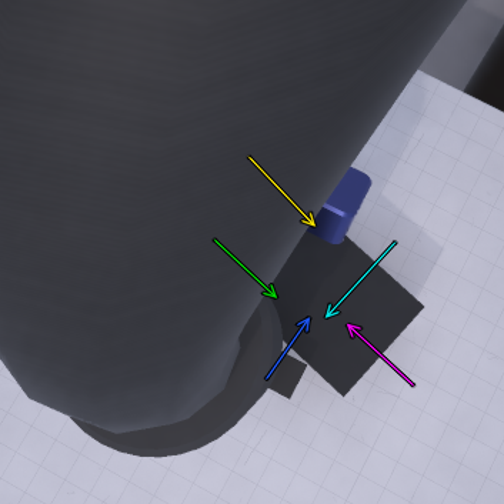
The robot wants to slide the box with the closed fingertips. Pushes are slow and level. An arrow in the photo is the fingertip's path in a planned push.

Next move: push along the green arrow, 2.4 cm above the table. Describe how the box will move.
It slides, and turns counterclockwise by about 20° (seen from above).
